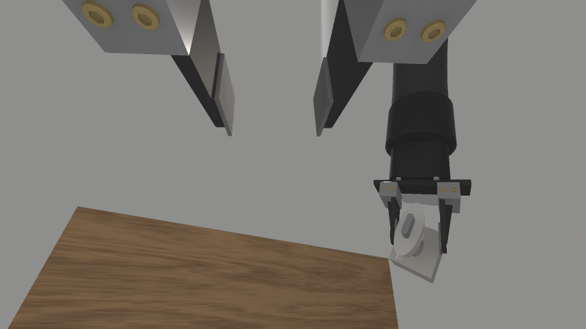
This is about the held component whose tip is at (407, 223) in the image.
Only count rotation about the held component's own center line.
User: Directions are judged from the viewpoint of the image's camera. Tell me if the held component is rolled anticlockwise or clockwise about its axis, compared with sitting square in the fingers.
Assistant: clockwise
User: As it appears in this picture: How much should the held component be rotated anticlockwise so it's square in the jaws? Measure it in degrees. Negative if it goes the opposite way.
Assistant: 16
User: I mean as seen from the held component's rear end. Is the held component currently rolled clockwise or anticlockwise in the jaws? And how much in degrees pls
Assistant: anticlockwise, 16°
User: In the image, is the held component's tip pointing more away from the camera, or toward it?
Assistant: toward
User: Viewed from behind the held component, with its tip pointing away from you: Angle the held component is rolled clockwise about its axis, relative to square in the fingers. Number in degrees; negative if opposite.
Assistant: -16
